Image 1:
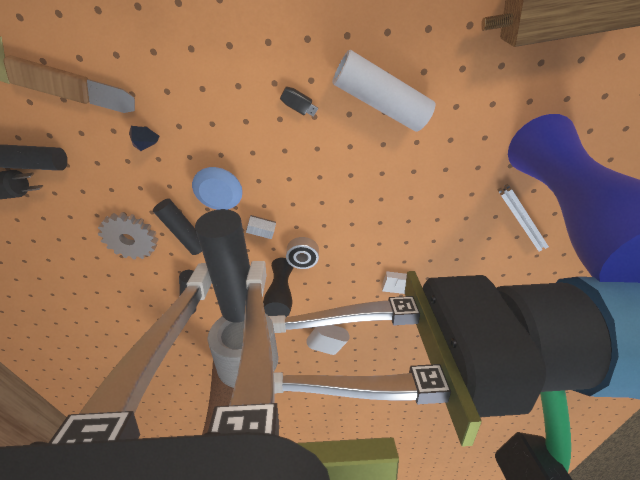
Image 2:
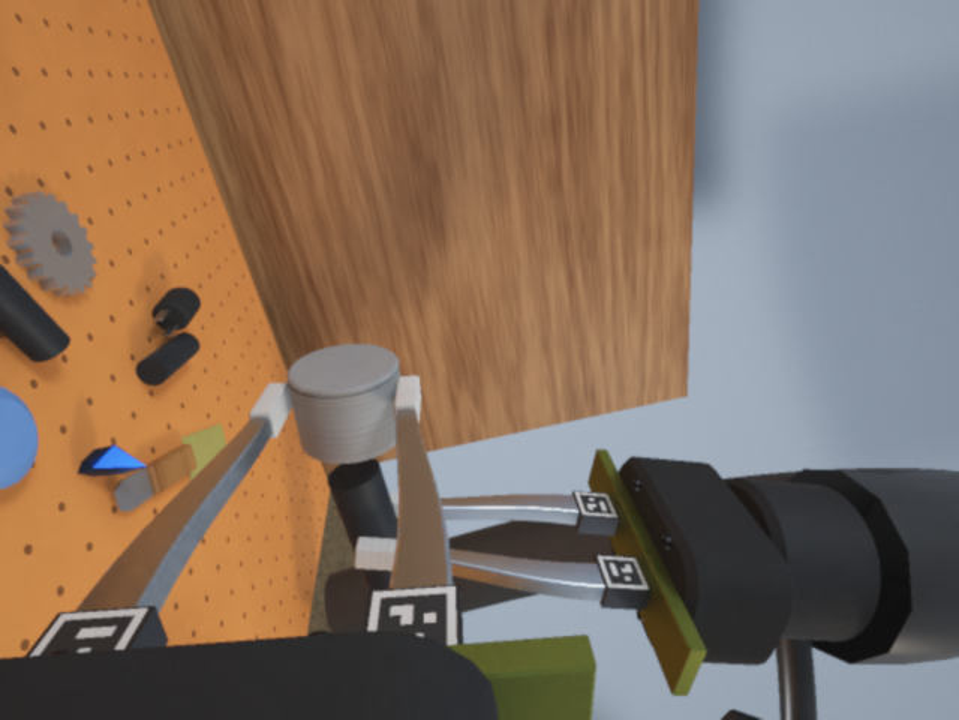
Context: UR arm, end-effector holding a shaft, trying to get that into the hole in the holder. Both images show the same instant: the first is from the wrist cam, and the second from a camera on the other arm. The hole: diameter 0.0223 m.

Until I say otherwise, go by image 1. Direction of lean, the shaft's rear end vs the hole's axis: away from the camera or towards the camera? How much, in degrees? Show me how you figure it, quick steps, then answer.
If it were straight, the shaft would be seen about 49° from end-on
It's seen about 39° from end-on
Its rear end leans 49 - 39 = 10° towards the camera, so its tip points away from the camera
Answer: 10 deg towards
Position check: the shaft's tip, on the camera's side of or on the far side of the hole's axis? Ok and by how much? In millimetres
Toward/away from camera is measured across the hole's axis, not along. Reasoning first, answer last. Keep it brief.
Image 1: tip at (239, 307), hole at (240, 330)
Image 2: tip at (353, 472), hole at (353, 433)
Let g be the gap along the axis, d the offset away from image 1's camera, and s the offset to the right in image 1
s ≈ 2.1 mm
In image 1 it looks 12.2 mm out along the axis: 0.71 g + 0.7 d = 12.2
In image 2 it looks 14.0 mm out along the axis: 0.85 g - 0.26 d + 0.46 s = 14.0
Solving: g = 15.8 mm, d = 1.4 mm
Answer: 1.4 mm to the far side
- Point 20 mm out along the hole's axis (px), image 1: (234, 304)
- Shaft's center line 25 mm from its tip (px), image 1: (231, 276)
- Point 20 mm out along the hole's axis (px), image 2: (360, 478)
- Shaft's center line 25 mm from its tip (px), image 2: (372, 525)
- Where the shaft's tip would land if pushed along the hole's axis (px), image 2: (347, 436)
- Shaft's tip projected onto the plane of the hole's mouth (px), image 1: (244, 328)
